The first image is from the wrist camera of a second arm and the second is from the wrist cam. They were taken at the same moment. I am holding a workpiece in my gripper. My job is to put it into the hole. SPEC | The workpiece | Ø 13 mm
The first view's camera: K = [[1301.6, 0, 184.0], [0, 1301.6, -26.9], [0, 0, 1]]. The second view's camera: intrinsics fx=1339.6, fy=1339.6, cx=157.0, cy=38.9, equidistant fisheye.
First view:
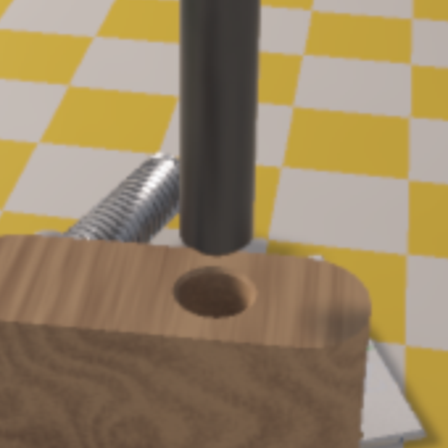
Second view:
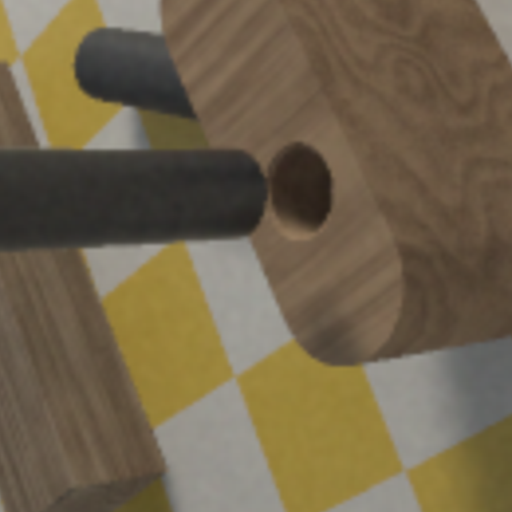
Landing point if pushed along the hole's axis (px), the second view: [297, 191]
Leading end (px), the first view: [216, 238]
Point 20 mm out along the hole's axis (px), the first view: [217, 195]
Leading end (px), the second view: [242, 193]
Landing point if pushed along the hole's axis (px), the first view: [214, 291]
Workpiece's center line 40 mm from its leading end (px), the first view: [219, 31]
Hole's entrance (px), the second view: [297, 191]
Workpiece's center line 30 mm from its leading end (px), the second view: [69, 198]
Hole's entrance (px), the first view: [214, 291]
